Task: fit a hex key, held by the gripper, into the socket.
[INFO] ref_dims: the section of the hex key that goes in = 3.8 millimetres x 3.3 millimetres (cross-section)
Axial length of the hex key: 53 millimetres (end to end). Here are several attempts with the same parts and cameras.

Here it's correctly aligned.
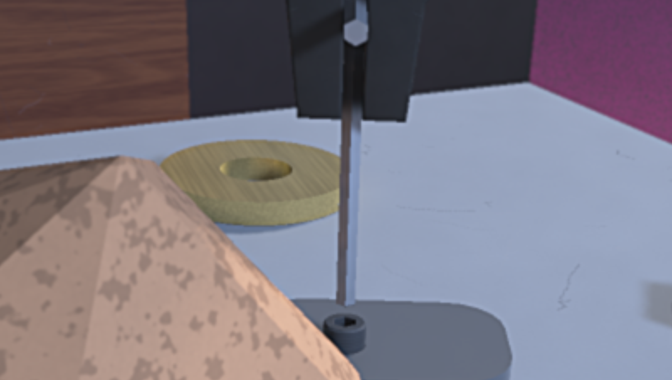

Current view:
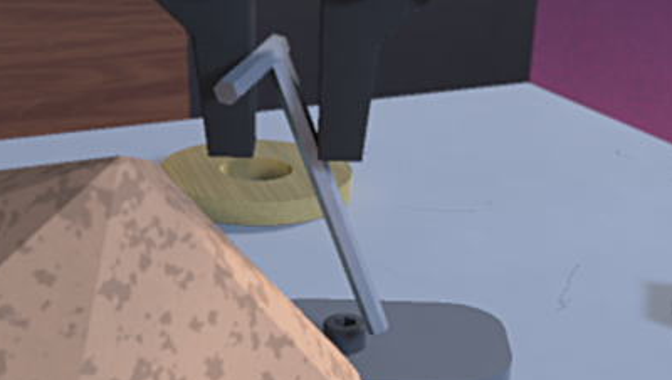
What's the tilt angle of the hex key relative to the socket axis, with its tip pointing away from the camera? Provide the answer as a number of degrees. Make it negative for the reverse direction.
1

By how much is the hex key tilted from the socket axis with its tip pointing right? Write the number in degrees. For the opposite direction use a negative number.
21

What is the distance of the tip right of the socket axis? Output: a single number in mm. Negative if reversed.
6

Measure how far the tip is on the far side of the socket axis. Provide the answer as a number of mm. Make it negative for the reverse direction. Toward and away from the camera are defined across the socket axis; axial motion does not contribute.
-6

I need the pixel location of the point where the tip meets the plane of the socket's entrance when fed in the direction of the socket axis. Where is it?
(378, 337)

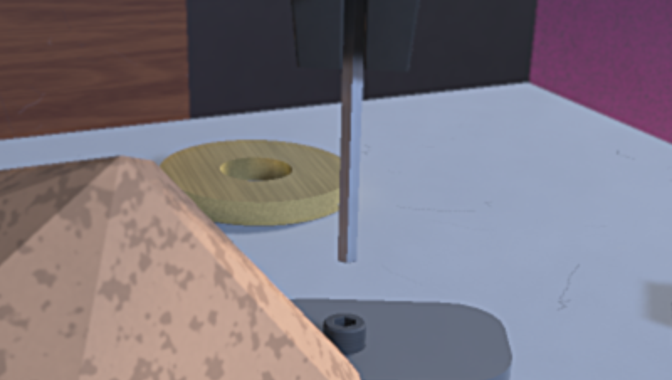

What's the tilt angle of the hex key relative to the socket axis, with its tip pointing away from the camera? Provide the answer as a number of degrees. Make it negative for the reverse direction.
0

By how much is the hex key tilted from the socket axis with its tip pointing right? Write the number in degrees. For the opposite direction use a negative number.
0

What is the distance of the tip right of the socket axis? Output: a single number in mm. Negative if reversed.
0

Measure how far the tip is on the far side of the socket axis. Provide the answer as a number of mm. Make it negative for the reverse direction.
0

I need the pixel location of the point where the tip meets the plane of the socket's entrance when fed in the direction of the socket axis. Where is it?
(345, 321)

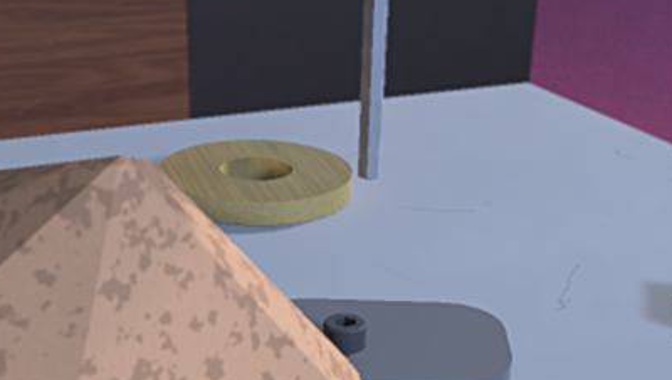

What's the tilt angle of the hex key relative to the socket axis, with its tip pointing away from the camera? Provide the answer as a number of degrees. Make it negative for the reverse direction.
5

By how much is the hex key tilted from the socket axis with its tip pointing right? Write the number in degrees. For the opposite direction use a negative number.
0

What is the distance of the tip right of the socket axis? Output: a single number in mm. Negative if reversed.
3

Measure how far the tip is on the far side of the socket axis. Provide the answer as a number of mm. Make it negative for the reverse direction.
-6

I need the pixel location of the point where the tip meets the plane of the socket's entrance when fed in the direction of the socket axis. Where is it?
(361, 337)

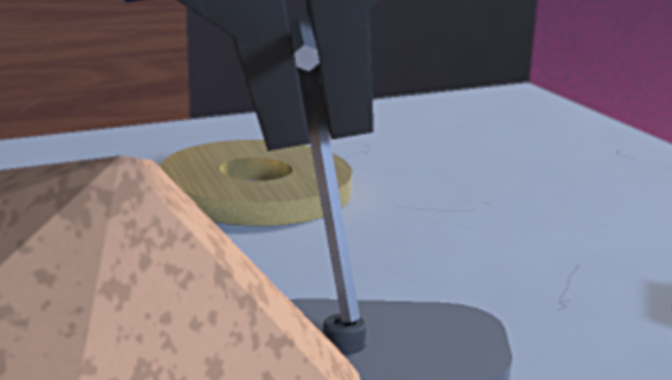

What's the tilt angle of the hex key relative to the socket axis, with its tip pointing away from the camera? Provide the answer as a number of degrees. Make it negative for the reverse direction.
1

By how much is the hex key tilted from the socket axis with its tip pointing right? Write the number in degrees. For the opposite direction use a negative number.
11

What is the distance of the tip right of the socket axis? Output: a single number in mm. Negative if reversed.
1

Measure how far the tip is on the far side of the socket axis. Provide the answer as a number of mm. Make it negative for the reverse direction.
0

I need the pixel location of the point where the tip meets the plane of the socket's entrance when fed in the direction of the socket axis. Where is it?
(350, 320)

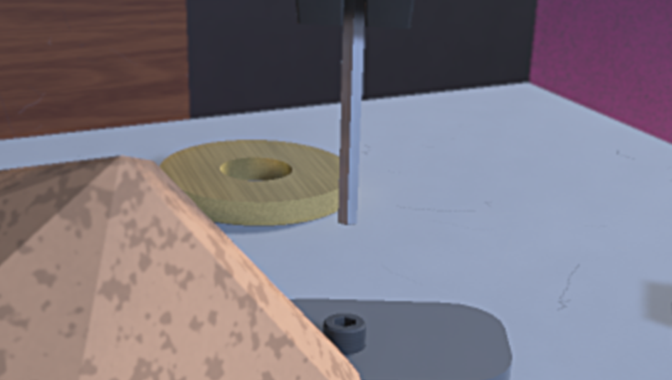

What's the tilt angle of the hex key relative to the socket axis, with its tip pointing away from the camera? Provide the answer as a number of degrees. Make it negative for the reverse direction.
0

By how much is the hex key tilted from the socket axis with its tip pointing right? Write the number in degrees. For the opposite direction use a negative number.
0

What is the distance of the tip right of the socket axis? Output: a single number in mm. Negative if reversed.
0

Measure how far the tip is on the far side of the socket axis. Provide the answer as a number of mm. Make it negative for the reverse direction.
2

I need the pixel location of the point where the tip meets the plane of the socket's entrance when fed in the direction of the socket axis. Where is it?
(344, 316)

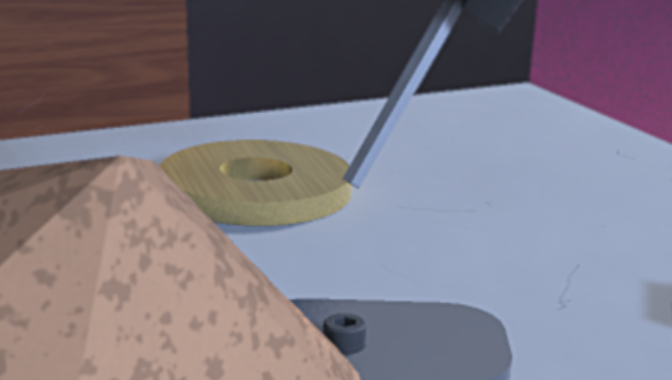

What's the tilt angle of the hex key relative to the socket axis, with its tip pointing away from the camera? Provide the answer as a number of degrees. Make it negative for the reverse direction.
-16

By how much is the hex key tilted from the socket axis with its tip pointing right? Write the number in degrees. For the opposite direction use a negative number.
-28

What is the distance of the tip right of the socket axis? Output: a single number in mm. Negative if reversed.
0

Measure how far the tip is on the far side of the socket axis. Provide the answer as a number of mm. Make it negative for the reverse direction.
5

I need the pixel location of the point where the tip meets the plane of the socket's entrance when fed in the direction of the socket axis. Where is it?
(346, 309)

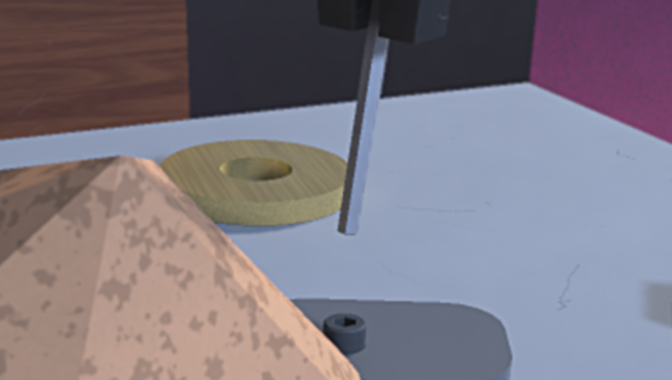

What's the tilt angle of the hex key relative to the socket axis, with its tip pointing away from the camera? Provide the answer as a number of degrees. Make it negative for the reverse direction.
-5

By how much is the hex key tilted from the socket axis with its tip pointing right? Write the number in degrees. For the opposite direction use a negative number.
-7

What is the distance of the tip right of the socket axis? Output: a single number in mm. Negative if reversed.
0

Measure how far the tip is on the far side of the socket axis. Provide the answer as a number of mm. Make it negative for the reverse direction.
0

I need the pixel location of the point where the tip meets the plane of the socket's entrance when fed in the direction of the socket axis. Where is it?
(344, 321)
